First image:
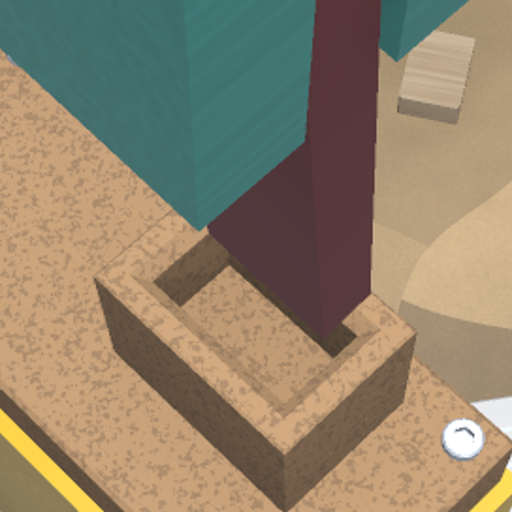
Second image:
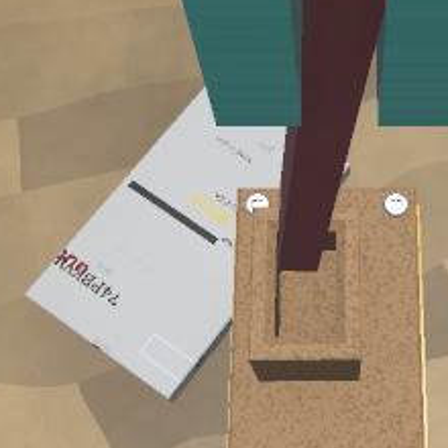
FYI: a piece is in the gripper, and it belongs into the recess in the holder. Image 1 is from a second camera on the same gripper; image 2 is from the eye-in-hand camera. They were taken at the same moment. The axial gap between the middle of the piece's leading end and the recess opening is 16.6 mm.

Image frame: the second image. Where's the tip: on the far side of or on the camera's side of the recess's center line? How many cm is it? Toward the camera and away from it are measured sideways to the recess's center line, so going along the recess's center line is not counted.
far side, 0.57 cm
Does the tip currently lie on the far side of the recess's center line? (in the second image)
yes
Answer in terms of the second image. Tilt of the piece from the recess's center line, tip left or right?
left
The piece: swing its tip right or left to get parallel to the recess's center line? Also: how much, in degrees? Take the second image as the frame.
right, 7°
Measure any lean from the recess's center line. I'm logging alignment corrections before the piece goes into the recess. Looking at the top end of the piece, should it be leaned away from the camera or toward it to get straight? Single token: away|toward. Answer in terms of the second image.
toward
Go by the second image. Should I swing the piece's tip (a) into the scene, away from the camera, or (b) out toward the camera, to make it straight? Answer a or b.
a
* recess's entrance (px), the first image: [253, 301]
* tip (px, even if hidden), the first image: [289, 264]
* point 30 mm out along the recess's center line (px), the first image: [247, 179]
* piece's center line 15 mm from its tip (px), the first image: [282, 215]
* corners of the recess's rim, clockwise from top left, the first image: [150, 274], [224, 211], [358, 329], [284, 397]
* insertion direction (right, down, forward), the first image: [0.00, 0.37, 0.93]
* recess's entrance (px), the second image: [305, 280]
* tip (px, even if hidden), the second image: [298, 228]
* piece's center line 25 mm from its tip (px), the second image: [308, 167]
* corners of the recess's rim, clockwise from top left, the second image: [276, 227], [336, 227], [336, 334], [273, 335]
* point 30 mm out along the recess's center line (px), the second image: [298, 230]
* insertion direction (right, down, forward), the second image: [-0.03, 0.30, 0.95]
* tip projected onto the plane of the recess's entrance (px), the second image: [302, 256]
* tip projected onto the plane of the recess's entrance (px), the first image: [289, 325]
